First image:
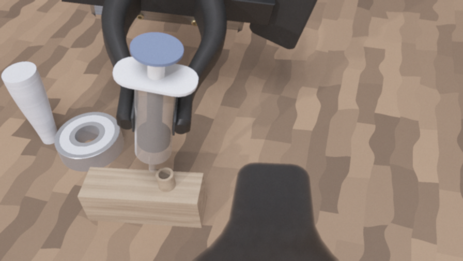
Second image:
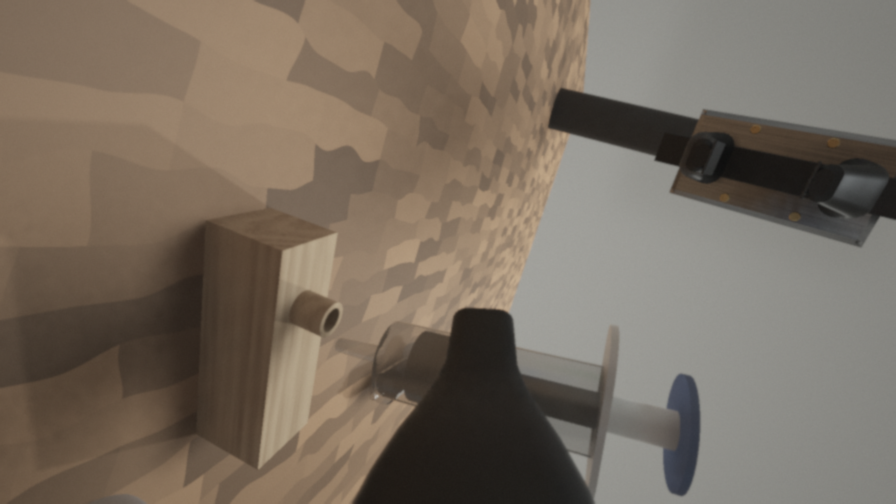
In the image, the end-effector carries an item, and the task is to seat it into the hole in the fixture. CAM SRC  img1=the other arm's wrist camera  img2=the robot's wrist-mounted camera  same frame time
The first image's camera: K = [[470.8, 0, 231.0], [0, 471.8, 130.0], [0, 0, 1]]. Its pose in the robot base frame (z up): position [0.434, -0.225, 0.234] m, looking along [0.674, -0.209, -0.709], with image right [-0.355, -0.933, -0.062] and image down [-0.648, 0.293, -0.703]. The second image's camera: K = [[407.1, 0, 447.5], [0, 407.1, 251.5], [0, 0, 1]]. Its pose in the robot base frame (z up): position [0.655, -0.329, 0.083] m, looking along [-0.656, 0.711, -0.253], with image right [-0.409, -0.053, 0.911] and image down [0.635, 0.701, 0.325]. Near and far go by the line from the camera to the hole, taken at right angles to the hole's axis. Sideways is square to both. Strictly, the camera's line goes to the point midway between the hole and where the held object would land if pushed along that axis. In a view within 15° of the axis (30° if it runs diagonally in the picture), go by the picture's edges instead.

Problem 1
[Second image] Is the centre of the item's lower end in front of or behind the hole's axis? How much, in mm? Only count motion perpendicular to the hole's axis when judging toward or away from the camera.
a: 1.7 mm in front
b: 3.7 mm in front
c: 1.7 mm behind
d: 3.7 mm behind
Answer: d
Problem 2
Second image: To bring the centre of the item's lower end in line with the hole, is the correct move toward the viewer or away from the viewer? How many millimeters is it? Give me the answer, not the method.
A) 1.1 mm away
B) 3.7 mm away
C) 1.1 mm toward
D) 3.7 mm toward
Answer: D
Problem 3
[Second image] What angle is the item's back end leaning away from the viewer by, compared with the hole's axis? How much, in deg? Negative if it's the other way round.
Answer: -8.0
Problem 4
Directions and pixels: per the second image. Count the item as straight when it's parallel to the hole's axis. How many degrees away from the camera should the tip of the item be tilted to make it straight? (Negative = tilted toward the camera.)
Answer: -8.0°
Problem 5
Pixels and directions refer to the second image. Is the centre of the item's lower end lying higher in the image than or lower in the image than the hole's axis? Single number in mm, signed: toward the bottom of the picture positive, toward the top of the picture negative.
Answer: 5.0
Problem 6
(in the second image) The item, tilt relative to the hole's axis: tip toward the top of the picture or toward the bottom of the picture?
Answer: down
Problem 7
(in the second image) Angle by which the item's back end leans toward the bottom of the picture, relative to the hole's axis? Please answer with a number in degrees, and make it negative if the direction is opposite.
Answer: -8.5
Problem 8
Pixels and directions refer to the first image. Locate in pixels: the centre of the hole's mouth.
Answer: x=164, y=174
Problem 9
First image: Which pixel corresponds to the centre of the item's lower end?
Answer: x=152, y=169
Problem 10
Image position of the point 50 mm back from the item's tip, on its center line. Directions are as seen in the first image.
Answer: x=155, y=103
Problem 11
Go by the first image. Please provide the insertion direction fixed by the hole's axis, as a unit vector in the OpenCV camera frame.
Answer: [0.06, 0.70, 0.71]
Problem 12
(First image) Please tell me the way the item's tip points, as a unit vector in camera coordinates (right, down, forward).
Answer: [-0.14, 0.70, 0.70]
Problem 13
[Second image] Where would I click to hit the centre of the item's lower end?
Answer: x=339, y=344
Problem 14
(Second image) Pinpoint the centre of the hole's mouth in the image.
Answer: x=331, y=320
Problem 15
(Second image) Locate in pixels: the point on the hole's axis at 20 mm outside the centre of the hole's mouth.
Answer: x=397, y=349
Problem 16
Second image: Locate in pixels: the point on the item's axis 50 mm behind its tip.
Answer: x=524, y=392
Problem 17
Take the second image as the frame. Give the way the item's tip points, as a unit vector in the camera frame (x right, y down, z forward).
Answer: [-0.93, -0.14, 0.33]
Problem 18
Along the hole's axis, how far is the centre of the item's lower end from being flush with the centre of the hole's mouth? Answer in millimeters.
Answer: 3.5 mm
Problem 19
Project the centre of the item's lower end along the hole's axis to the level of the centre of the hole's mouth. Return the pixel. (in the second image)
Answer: x=328, y=339
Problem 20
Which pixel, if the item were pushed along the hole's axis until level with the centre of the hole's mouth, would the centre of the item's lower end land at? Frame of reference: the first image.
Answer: x=153, y=173
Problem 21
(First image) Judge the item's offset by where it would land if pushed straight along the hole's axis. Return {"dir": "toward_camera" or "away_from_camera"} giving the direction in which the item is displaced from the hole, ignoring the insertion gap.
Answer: {"dir": "away_from_camera"}
